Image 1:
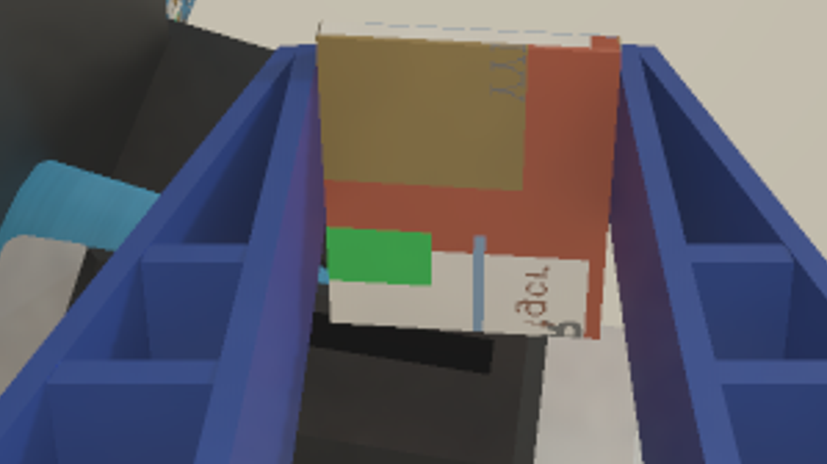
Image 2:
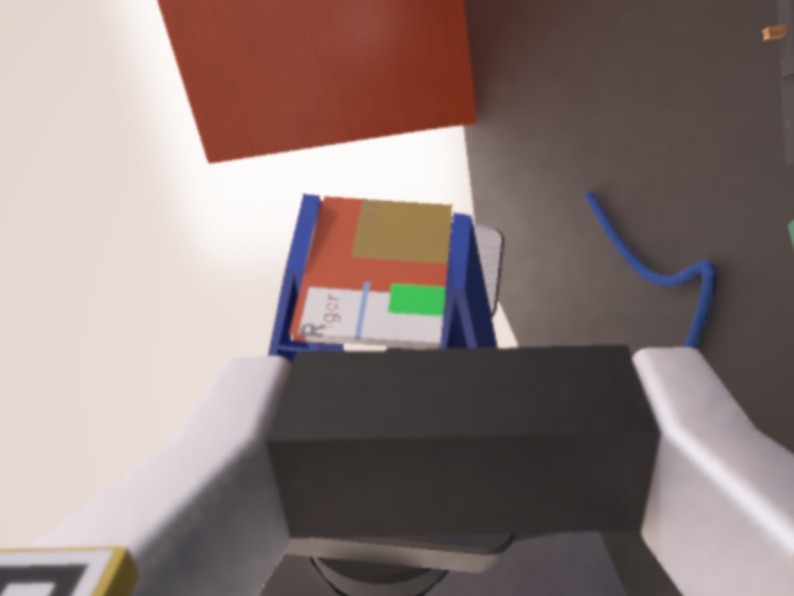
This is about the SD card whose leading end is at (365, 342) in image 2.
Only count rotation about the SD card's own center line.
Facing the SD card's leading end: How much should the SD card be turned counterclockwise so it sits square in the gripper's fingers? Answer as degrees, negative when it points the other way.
-4
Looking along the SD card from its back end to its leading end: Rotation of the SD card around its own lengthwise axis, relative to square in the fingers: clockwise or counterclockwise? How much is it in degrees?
4° clockwise
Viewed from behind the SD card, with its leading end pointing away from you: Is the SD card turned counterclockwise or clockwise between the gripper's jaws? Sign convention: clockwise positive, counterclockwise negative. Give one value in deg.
+4
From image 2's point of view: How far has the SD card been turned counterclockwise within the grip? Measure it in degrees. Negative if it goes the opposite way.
+4
